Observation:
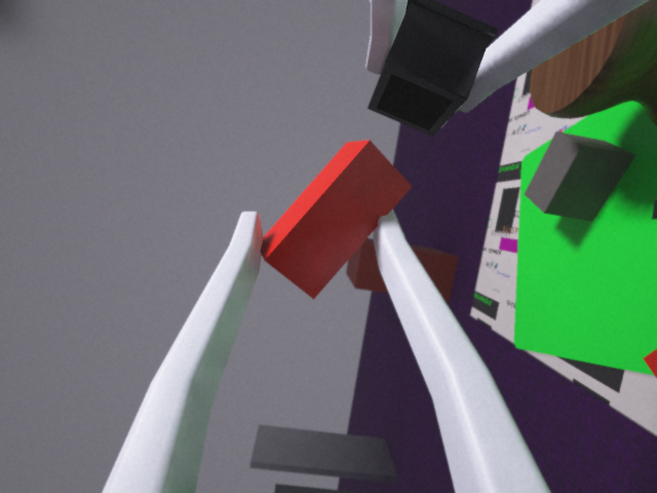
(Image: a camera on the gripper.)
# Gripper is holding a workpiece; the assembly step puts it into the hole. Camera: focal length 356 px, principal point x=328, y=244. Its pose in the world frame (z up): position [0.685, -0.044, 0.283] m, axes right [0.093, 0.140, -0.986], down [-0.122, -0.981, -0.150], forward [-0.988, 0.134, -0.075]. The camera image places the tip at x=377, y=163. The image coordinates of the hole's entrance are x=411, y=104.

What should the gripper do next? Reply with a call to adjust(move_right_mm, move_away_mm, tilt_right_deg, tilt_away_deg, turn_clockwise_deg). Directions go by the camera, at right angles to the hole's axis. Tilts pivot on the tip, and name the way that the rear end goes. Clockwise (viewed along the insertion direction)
adjust(4.5, -2.4, 20, -6, -21)
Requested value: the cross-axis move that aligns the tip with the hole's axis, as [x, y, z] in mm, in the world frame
[2.8, -1.0, -4.2]
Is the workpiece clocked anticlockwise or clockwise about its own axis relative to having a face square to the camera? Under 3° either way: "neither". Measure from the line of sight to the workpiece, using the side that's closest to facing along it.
Clockwise
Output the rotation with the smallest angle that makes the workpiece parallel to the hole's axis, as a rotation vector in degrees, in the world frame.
[19, 2, 8]
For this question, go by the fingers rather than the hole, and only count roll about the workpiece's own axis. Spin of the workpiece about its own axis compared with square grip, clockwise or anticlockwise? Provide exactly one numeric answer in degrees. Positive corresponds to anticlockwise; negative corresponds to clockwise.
-21
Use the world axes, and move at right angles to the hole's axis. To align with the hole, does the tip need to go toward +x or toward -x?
+x
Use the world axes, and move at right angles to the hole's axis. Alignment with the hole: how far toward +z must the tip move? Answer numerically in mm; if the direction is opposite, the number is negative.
-4.2
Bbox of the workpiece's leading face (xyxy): [346, 139, 412, 186]
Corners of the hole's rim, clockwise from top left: x=391, y=73, x=453, y=100, x=428, y=130, x=376, y=108
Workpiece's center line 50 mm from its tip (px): x=302, y=249
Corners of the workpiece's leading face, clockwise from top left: x=346, y=142, x=370, y=139, x=412, y=186, x=384, y=182
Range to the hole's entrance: 17.4 cm
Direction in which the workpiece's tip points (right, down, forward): [0.66, -0.75, 0.02]
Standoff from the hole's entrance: 30.3 mm
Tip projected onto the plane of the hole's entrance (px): x=401, y=104
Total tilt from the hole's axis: 21°
